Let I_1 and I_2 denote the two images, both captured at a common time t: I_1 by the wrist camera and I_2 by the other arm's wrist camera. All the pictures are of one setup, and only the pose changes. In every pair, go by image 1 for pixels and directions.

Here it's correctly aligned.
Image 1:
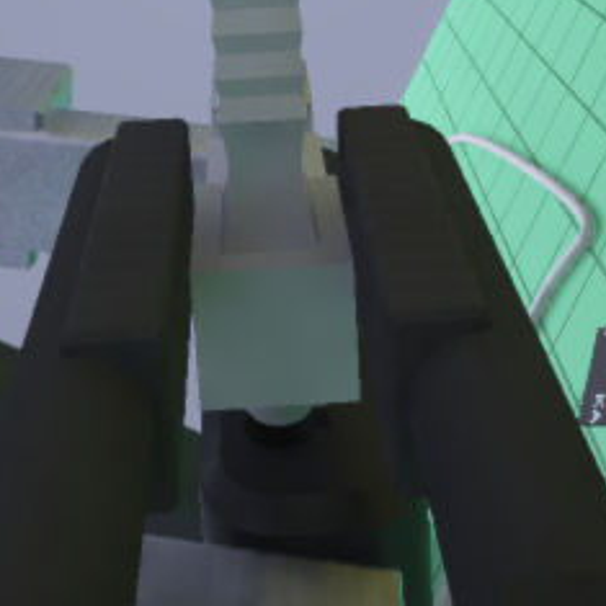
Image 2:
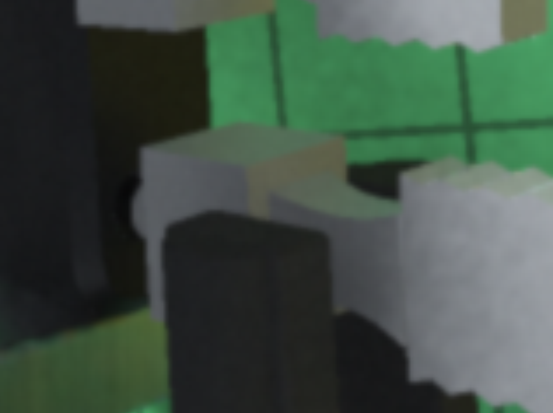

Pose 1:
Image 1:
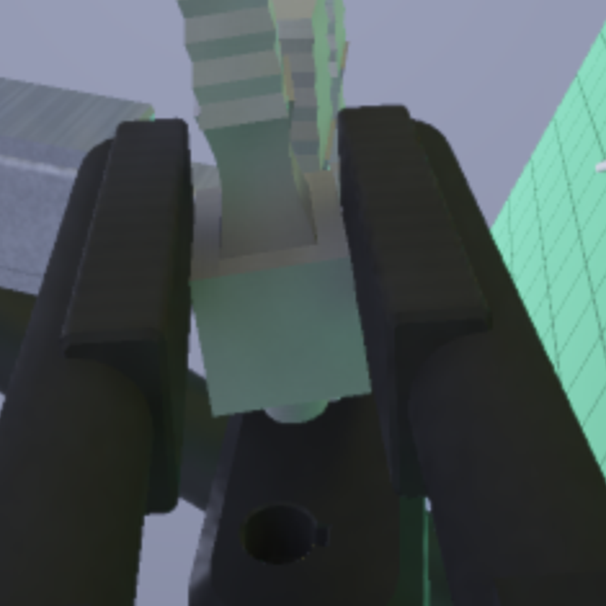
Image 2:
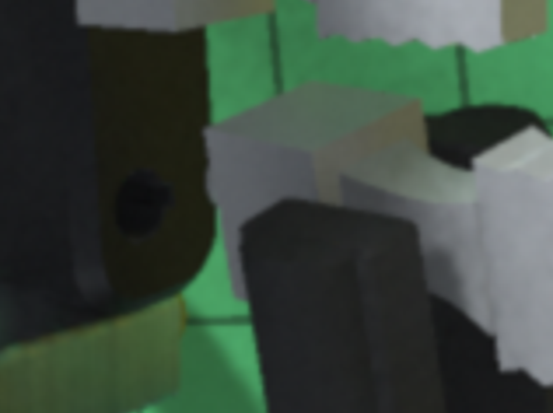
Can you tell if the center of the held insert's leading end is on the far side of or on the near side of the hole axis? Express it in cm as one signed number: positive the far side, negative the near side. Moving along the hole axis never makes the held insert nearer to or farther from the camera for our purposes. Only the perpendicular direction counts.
+0.4
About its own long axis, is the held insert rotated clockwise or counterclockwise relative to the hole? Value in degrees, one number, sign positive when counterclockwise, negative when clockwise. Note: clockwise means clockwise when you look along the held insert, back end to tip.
+9
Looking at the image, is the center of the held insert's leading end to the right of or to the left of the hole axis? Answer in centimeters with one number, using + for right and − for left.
+0.3
